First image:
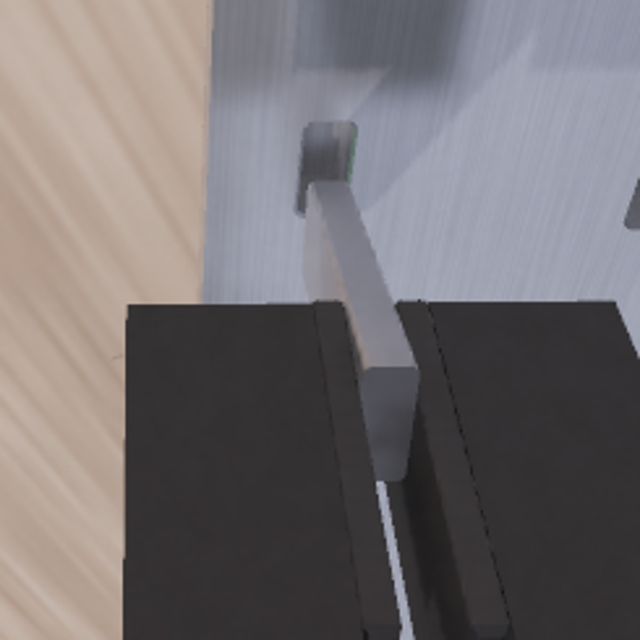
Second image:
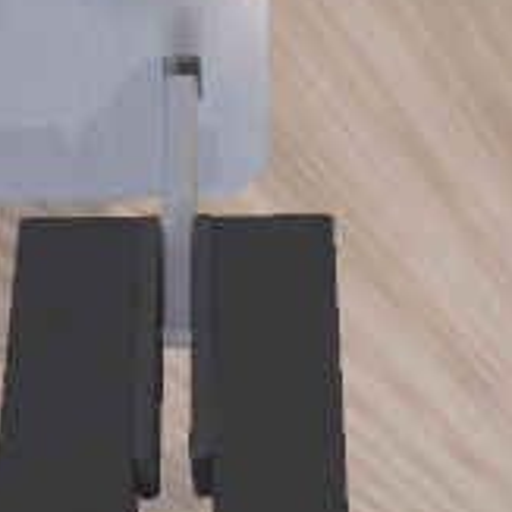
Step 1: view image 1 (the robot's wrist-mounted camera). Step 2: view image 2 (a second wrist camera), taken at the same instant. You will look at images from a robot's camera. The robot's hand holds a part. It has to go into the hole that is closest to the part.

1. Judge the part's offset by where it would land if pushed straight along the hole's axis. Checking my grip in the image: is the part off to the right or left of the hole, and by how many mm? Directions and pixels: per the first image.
Left, 0.8 mm
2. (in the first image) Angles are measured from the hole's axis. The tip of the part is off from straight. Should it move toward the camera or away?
toward
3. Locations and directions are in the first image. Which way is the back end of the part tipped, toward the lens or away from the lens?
Toward the lens
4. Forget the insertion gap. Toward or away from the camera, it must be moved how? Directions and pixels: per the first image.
Toward the camera
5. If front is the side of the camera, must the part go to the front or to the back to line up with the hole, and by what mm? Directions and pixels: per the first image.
To the front, 2.9 mm.
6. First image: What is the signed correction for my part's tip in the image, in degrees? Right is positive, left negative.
3°
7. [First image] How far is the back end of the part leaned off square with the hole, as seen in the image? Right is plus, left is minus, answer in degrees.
3°
